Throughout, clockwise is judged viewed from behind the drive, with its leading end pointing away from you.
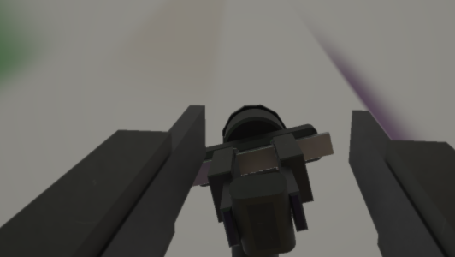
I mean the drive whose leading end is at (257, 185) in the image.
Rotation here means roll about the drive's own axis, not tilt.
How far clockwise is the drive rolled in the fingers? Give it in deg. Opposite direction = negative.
-5.5
